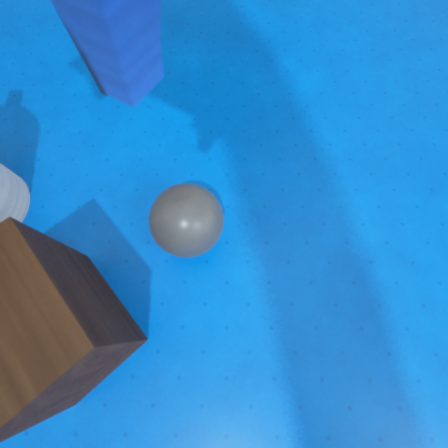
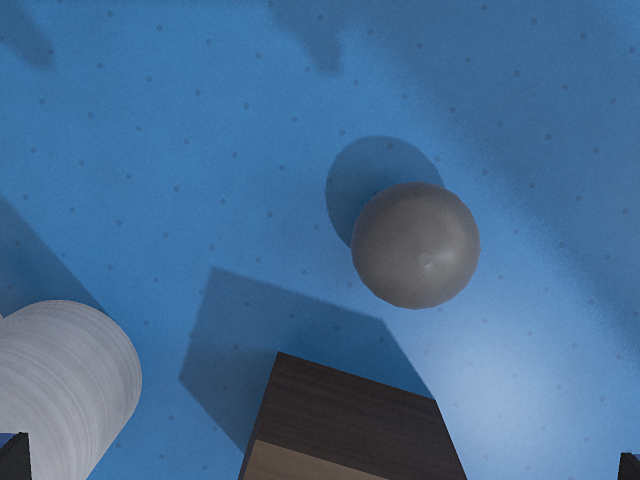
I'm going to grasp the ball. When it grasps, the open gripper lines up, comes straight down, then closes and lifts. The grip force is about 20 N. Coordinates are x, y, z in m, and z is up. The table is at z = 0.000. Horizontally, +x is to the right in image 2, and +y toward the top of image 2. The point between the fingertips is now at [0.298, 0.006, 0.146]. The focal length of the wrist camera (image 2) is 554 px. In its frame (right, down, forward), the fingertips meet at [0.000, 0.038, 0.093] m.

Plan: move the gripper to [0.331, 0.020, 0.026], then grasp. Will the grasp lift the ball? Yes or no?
Yes

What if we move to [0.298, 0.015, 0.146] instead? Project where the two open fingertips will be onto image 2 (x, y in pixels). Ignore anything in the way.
[26, 403] and [622, 423]

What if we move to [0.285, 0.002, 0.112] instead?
[53, 384] and [478, 398]
